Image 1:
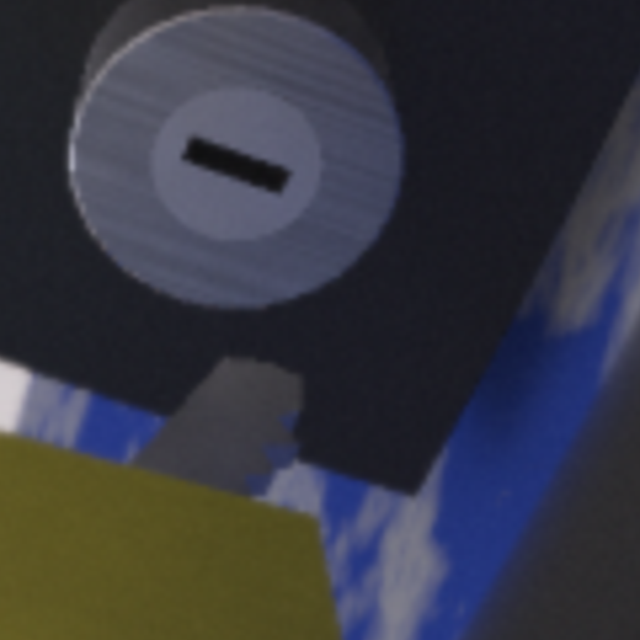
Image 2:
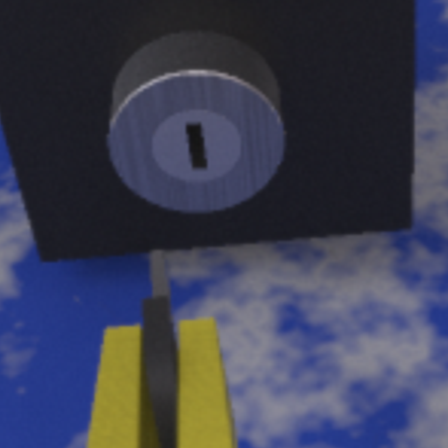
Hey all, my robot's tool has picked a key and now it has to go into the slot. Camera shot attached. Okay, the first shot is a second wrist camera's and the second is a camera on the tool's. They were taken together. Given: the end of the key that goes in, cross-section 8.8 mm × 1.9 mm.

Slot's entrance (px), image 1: (236, 165)
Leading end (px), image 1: (281, 380)
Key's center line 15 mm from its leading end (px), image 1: (227, 449)
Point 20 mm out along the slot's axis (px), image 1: (236, 276)
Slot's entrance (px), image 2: (196, 146)
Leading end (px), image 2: (160, 268)
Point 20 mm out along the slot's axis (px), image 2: (197, 225)
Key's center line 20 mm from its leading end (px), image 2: (165, 327)
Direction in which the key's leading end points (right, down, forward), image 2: [-0.04, -0.41, 0.91]
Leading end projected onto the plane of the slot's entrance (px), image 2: (163, 180)
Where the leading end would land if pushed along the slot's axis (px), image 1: (276, 249)
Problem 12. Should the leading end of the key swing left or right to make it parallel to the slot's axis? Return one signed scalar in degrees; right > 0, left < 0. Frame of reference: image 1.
-16
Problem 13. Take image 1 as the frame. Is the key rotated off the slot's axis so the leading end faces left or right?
Right
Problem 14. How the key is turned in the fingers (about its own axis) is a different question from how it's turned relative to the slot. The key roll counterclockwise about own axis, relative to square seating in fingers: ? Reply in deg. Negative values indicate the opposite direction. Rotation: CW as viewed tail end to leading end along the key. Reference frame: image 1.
+1
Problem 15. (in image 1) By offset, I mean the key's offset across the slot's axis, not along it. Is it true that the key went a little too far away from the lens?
Yes
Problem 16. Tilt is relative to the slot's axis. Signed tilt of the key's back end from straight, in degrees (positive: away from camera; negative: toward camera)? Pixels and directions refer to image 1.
-13°
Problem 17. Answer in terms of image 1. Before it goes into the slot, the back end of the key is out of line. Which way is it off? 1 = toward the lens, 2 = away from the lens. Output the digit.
1
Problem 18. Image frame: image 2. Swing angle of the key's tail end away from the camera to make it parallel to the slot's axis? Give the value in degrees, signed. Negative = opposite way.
+20
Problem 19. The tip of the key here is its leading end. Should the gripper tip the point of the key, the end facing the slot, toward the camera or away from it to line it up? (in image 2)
Toward the camera
